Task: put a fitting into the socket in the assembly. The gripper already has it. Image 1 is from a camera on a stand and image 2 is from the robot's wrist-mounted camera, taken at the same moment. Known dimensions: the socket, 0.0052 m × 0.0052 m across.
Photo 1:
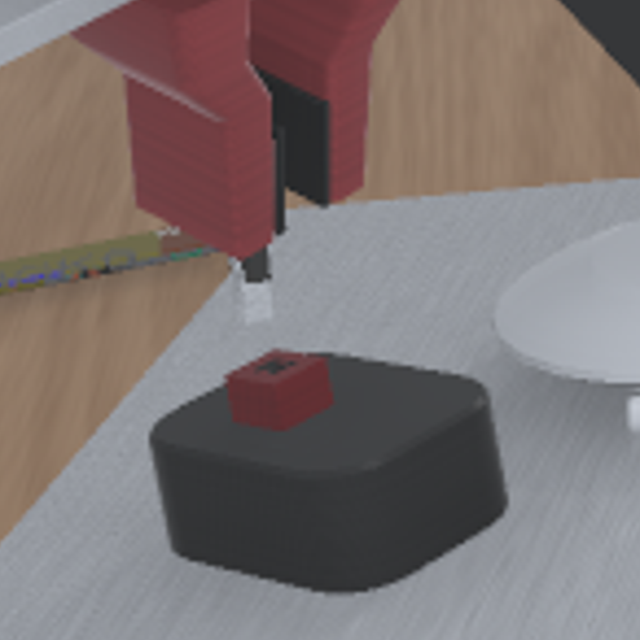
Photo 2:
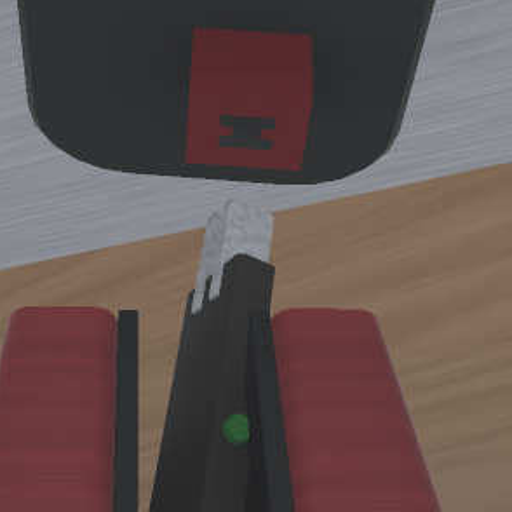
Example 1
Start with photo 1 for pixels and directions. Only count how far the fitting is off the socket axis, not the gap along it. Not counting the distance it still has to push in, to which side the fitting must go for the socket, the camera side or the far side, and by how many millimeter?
To the camera side, 2.1 mm.

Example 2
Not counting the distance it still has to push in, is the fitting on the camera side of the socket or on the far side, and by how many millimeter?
On the far side, 2.1 mm.

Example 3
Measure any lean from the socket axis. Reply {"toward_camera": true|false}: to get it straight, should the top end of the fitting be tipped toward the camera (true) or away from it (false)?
{"toward_camera": true}

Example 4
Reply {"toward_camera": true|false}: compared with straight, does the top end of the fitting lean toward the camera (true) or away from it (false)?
{"toward_camera": false}

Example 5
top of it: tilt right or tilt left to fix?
left

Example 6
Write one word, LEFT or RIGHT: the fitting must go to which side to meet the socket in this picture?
RIGHT

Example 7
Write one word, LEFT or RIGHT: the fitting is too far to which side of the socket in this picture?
LEFT

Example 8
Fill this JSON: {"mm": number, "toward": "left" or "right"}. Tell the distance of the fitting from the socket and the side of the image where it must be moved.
{"mm": 1.6, "toward": "right"}
